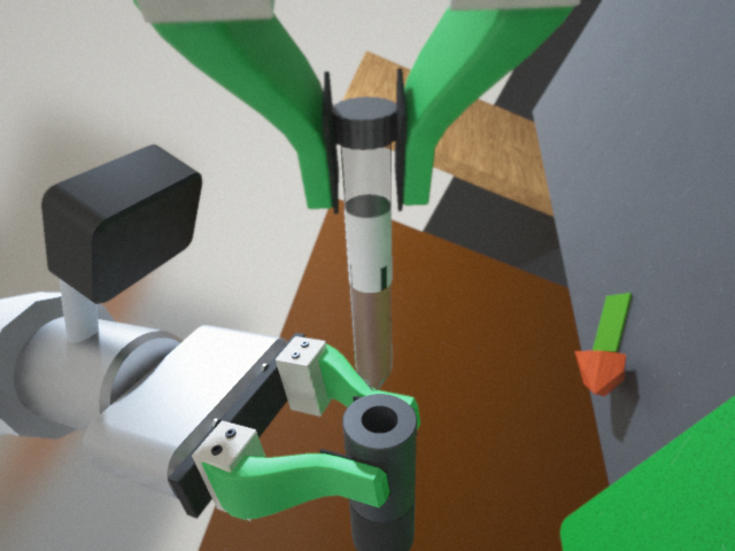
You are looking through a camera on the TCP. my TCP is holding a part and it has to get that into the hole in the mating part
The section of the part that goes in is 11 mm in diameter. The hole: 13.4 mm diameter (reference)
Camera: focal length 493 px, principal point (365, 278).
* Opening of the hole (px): (379, 419)
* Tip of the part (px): (374, 388)
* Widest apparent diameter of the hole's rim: 37 px
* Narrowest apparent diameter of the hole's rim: 28 px
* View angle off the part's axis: 39 degrees
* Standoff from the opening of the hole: 25.2 mm
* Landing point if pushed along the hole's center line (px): (376, 443)

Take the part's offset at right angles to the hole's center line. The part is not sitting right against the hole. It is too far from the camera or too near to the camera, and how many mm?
Too near to the camera, by 10.8 mm.

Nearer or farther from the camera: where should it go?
farther

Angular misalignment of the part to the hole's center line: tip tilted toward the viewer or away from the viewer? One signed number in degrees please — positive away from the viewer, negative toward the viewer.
8

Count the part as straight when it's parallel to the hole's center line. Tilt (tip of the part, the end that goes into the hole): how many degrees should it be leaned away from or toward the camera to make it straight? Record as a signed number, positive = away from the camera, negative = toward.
-8°

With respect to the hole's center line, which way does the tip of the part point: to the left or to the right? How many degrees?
0 degrees

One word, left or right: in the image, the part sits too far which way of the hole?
left

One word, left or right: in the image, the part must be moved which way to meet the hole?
right
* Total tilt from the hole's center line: 8 degrees
